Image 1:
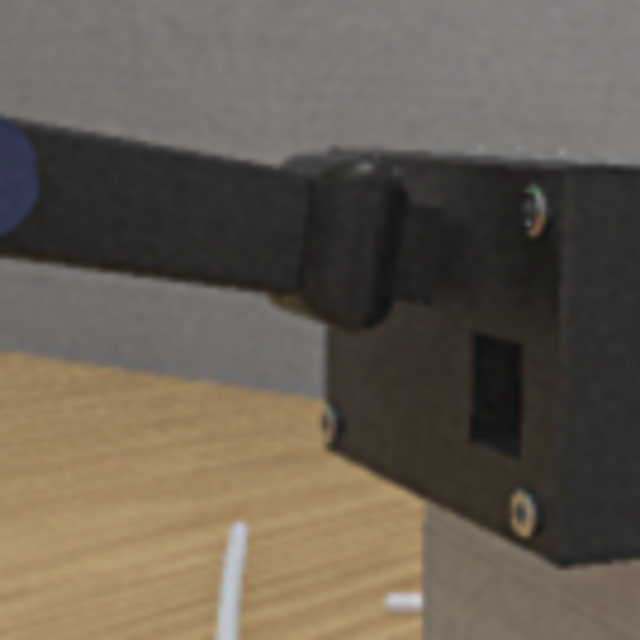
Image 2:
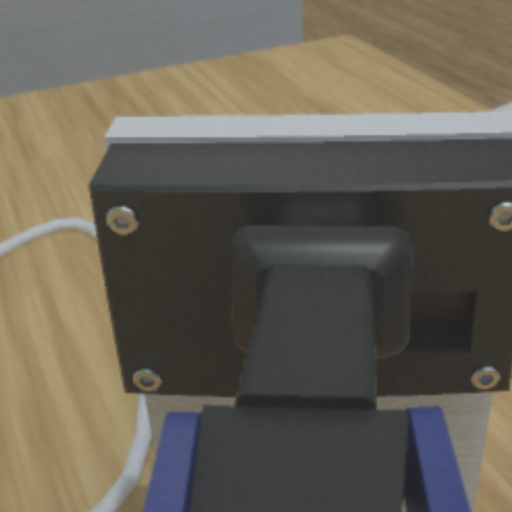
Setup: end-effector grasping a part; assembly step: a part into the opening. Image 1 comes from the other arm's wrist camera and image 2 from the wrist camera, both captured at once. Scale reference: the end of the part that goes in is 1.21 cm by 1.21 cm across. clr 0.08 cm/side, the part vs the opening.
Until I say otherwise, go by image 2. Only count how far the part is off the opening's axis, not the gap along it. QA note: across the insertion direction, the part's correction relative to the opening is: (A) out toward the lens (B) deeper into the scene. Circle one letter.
B
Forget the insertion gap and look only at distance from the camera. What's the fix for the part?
Move it away from the camera.
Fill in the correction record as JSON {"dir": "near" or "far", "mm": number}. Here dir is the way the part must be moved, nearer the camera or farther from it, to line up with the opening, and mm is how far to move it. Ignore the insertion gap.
{"dir": "far", "mm": 17.2}
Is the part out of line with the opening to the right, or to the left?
left
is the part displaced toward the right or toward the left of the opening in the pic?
toward the left
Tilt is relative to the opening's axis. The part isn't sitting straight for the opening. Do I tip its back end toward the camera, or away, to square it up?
Away
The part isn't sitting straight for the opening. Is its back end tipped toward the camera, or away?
Toward
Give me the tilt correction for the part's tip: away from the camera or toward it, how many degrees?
Toward the camera, 8.0°
